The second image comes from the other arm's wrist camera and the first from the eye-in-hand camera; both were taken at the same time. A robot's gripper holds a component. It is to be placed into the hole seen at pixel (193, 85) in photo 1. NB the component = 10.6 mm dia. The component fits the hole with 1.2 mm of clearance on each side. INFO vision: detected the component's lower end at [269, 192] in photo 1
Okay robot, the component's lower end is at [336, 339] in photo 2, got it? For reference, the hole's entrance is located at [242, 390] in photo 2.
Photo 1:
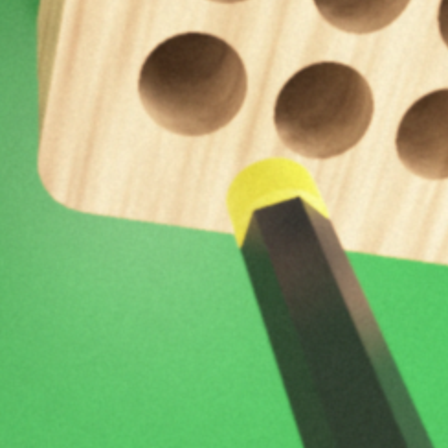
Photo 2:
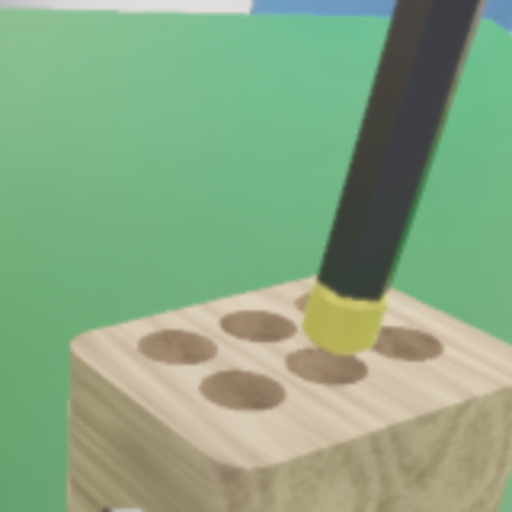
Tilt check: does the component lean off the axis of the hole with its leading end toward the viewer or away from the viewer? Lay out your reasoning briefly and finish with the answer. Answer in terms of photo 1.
Leading end at [269, 192]
30 mm back along its center line: [335, 364]
If it were straight, that would be at [332, 335]
The difference has a component of 28.9 px away from the viewer
At about 8.39 px/mm, that's 28.9 / 8.39 = 3.4 mm
Its rear end leans asin(3.4 / 30) = 7° that way, so its leading end points toward the viewer
=> Toward
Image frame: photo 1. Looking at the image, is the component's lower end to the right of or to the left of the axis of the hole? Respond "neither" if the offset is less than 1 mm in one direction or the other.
Right
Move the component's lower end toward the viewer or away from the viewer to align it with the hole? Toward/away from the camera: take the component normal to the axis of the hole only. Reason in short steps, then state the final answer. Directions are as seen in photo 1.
Photo 1: leading end at [269, 192], hole at [193, 85]
Photo 2: leading end at [336, 339], hole at [242, 390]
Let g be the gap along the axis, d the offset away from photo 1's camera, and s the offset to the right in photo 1
s ≈ 3.4 mm
In photo 1 it looks 14.4 mm out along the axis: 0.37 g + 0.93 d - 0.04 s = 14.4
In photo 2 it looks 8.7 mm out along the axis: 0.88 g - 0.11 d + 0.46 s = 8.7
Solving: g = 9.6 mm, d = 11.8 mm
=> Toward
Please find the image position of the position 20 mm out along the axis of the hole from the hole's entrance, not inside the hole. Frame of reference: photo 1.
[219, 154]
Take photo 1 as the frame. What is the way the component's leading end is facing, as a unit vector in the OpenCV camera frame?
[-0.27, -0.60, 0.76]
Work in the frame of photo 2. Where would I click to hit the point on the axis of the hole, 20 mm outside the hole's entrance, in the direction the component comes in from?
[258, 264]
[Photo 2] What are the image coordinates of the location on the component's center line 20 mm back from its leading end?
[377, 207]
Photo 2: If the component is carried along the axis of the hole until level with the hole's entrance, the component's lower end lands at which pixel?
[326, 397]
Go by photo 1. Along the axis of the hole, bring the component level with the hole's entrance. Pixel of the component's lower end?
[254, 158]
